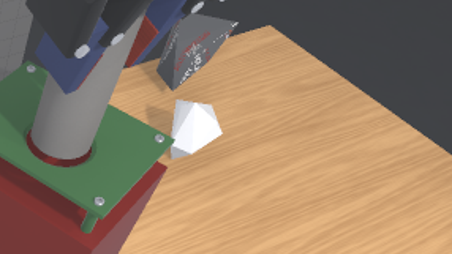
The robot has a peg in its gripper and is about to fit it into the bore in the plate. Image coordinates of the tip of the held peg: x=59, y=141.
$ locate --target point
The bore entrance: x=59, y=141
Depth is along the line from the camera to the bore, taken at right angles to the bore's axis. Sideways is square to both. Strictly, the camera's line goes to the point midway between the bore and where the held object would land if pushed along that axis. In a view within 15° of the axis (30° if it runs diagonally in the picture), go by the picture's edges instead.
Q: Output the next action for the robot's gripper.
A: It's lined up and straight, so slide it straight in.
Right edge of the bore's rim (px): x=92, y=150
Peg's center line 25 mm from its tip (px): x=75, y=96
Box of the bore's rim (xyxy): [26, 119, 92, 164]
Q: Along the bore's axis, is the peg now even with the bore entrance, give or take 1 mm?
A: Yes
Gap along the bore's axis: 0 mm
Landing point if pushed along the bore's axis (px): x=59, y=141
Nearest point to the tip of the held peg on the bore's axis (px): x=59, y=141
